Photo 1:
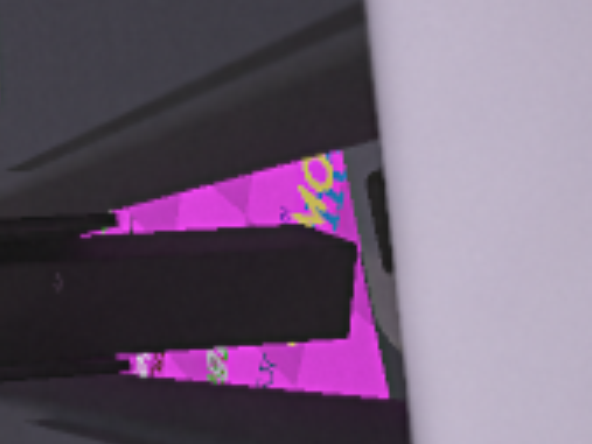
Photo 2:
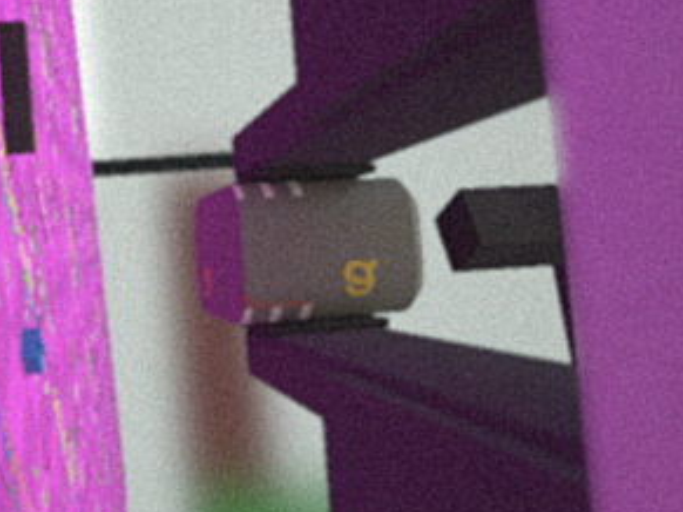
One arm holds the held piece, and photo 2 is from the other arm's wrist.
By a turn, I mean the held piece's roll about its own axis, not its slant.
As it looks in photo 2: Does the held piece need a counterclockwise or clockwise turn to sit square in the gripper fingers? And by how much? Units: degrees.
Clockwise, 18°
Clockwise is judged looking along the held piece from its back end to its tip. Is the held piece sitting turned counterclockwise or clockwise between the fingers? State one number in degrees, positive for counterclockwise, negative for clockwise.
-18
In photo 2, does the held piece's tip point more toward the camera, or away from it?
Toward
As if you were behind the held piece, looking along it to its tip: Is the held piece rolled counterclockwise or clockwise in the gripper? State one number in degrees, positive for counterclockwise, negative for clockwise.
-18
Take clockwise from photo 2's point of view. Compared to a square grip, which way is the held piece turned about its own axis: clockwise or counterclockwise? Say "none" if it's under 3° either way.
Counterclockwise
